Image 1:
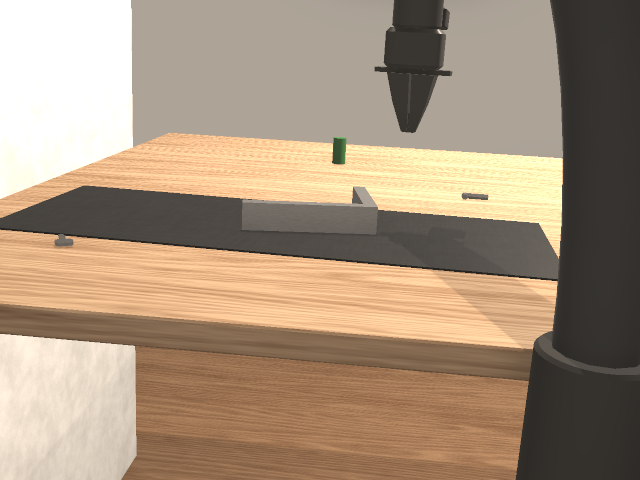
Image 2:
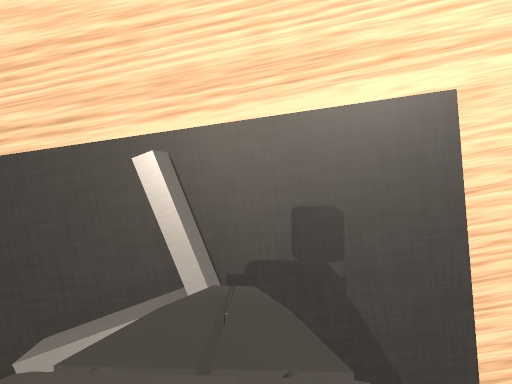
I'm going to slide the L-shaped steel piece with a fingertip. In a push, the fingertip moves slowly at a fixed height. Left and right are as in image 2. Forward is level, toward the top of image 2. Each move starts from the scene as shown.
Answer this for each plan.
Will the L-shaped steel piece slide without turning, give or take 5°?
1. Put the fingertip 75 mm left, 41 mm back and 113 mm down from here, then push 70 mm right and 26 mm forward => Yes.
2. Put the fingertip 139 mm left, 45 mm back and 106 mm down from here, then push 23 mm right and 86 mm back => No.
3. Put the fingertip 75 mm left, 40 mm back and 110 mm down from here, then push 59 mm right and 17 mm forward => Yes.
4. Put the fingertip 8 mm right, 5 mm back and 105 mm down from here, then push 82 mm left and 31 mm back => Yes.
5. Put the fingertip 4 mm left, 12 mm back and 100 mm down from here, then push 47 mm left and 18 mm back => Yes.
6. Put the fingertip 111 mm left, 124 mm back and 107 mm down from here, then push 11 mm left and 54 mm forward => No.
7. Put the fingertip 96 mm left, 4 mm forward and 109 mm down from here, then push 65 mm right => No.
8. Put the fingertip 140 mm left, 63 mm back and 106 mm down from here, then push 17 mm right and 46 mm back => No.
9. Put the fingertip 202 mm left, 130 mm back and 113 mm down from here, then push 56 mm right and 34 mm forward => Yes.
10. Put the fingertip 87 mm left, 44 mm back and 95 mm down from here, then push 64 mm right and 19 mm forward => Yes.
